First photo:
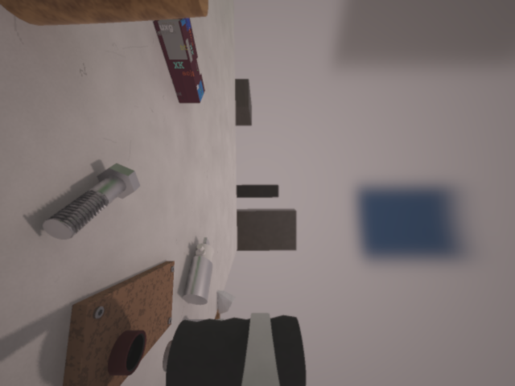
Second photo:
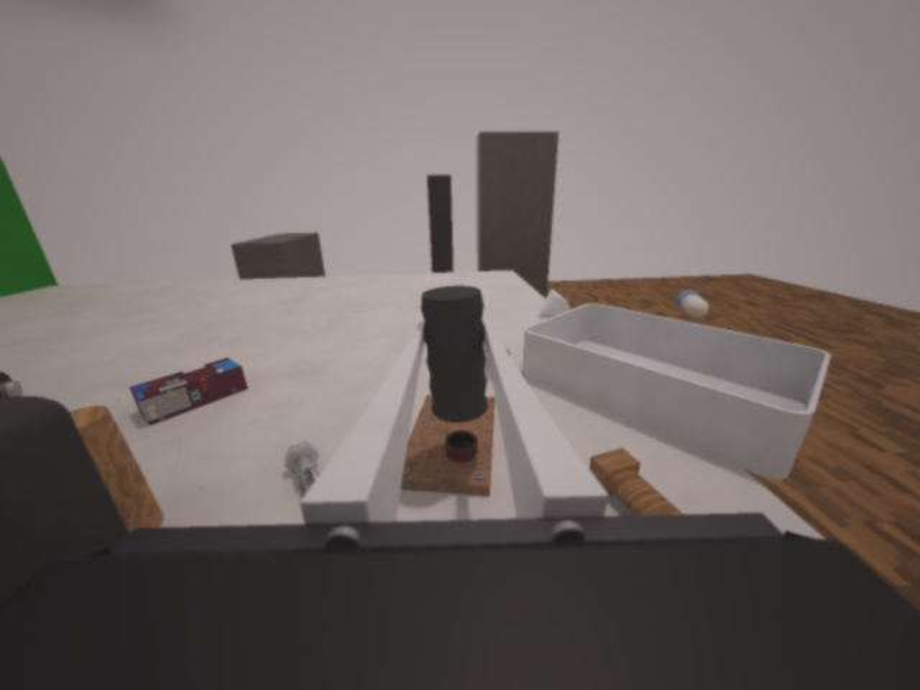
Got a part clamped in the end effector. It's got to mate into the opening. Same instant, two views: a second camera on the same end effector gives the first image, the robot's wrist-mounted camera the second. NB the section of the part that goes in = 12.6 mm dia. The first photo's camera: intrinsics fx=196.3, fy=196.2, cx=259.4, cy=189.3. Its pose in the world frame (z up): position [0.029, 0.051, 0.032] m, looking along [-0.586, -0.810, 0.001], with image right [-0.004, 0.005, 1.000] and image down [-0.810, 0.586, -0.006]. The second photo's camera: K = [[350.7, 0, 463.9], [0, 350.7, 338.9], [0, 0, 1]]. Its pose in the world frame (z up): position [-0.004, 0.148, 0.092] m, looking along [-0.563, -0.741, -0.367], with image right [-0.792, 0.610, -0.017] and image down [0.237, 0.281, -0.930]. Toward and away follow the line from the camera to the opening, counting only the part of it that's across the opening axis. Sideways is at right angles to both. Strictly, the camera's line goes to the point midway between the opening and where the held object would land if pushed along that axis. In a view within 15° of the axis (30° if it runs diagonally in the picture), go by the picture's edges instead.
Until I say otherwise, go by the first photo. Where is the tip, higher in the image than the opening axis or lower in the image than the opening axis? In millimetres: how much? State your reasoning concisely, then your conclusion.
Tip at (168, 355), opening at (136, 351)
Gap along the axis ≈ 18.1 mm
Pushed straight in, it lands at (132, 355)
Its miss has a component of 4.3 px toward the bottom of the picture
Scale that way ≈ 2.63 px/mm
Offset = 4.3 / 2.63 = 1.6 mm
=> 1.6 mm lower
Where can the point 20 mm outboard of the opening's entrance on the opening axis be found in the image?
(174, 351)
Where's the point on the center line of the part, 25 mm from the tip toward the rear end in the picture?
(217, 352)
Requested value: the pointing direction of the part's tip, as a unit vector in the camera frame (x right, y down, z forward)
[-1.00, 0.05, 0.00]
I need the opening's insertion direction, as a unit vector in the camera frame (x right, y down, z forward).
[-1.00, 0.01, 0.00]
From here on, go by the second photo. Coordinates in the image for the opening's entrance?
(461, 439)
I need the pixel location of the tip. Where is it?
(460, 415)
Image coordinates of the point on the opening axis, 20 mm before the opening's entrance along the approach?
(460, 409)
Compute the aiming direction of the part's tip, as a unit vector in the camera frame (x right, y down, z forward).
[0.06, 0.93, 0.36]
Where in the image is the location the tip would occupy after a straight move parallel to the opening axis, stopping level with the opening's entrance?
(461, 443)
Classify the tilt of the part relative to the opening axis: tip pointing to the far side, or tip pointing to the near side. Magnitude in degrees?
0°
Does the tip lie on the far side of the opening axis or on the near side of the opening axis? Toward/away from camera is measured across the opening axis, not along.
near side
